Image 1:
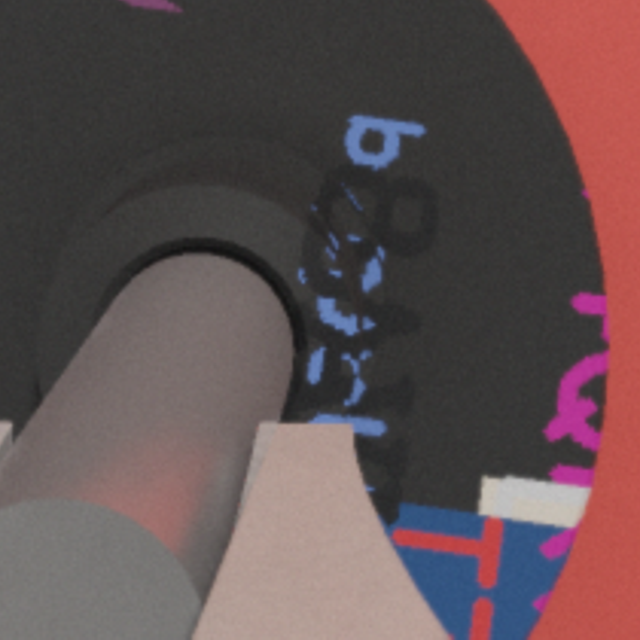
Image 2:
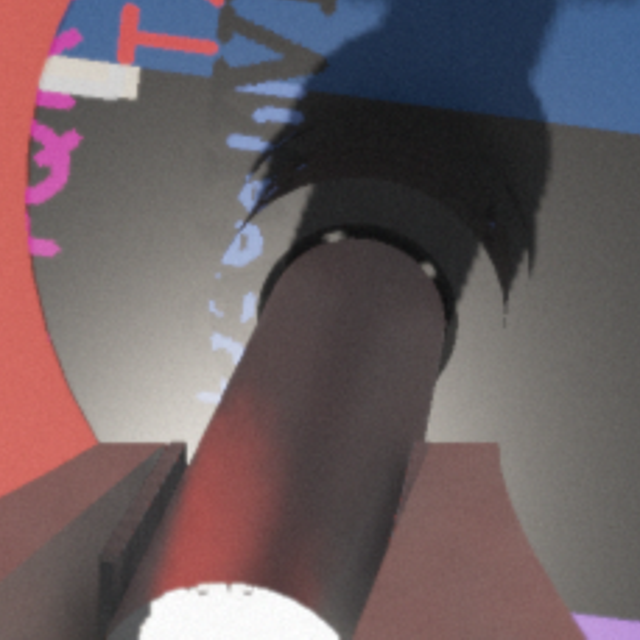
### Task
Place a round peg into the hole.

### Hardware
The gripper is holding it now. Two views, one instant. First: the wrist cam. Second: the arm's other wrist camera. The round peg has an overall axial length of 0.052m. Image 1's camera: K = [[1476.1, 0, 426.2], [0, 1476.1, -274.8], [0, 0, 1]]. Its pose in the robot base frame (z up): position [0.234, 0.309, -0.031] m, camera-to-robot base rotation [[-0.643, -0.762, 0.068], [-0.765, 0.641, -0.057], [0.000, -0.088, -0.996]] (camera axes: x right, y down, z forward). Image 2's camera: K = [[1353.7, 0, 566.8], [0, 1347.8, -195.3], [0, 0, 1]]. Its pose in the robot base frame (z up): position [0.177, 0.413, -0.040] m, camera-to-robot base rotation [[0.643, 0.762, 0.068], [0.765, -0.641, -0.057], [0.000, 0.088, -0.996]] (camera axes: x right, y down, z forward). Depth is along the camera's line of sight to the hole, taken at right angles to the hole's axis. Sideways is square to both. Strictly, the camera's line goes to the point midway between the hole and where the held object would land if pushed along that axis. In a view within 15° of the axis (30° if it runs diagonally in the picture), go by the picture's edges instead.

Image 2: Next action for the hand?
It's lined up and straight, so guide it straight in.
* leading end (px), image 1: (195, 354)
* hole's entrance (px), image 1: (197, 349)
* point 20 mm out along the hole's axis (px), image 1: (158, 433)
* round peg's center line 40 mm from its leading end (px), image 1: (100, 559)
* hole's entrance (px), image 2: (357, 320)
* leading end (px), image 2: (355, 324)
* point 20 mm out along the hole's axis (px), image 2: (321, 428)
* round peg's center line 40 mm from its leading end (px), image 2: (268, 588)
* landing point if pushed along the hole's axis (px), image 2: (357, 320)
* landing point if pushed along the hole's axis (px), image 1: (197, 350)
